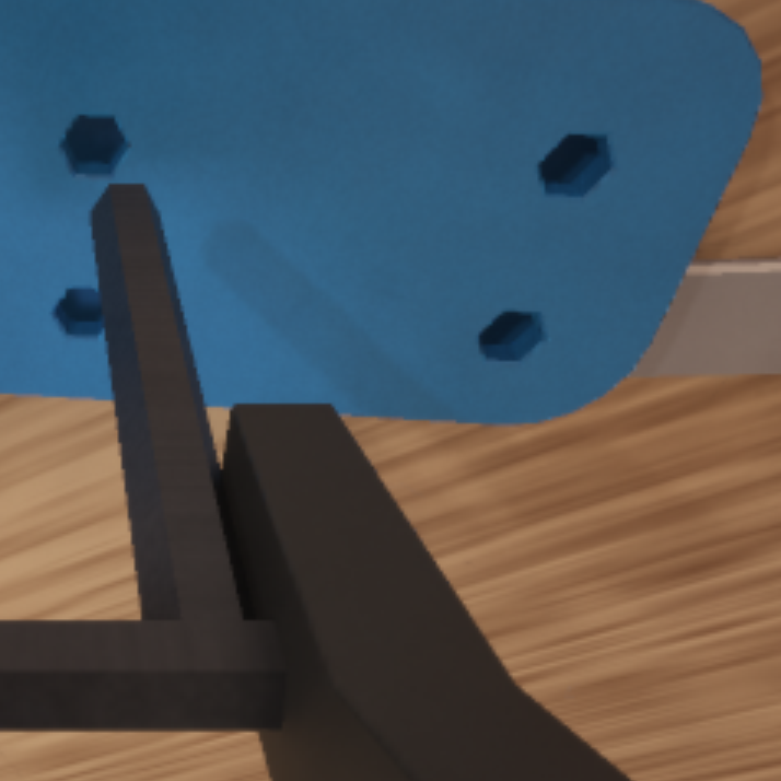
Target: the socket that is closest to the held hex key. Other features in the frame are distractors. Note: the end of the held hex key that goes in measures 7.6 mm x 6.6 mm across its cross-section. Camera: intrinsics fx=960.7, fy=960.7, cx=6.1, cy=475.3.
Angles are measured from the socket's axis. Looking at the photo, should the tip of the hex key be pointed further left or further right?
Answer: It should be pointed further right.
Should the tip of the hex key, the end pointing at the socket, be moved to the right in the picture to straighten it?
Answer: Yes
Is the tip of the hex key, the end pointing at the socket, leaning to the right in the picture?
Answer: No
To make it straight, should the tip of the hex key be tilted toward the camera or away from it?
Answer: The tip should be tilted 5° away from the camera.
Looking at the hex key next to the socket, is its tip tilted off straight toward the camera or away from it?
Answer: Its tip is tilted off toward the camera.
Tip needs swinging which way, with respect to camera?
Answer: Away from the camera.
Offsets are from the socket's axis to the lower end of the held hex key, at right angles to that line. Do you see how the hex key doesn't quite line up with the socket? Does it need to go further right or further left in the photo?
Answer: It needs to go further left.
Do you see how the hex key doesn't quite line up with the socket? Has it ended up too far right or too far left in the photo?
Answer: It's ended up too far right.
